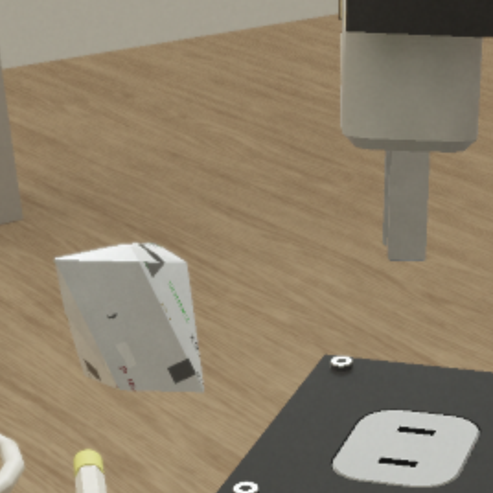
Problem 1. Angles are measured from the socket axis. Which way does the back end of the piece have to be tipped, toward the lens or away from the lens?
Toward the lens
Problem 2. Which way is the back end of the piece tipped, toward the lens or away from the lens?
Away from the lens
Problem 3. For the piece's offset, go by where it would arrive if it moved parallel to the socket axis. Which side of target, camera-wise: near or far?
Far.
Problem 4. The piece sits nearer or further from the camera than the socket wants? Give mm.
Further, 1 mm.
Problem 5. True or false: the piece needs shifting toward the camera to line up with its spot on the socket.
True
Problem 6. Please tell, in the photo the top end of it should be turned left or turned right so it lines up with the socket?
left
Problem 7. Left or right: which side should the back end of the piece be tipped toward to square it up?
Left
